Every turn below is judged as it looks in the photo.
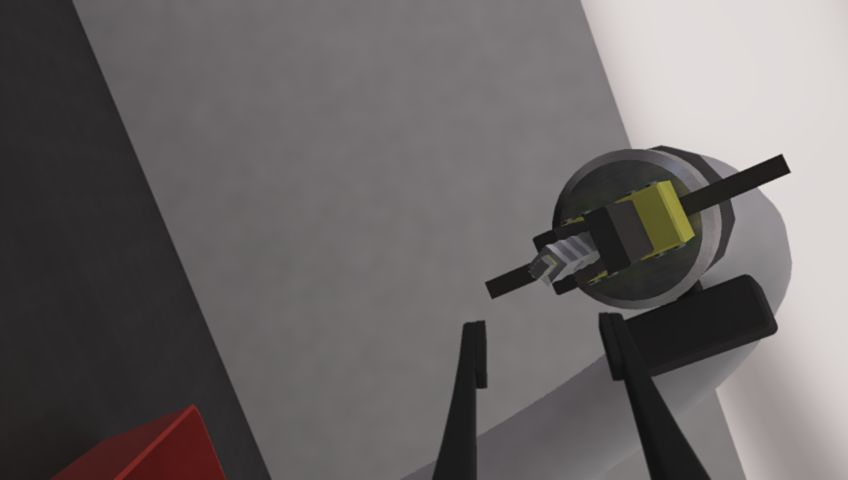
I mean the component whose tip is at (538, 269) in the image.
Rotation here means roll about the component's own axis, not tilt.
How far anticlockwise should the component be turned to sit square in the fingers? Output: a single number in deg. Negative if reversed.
-24.9
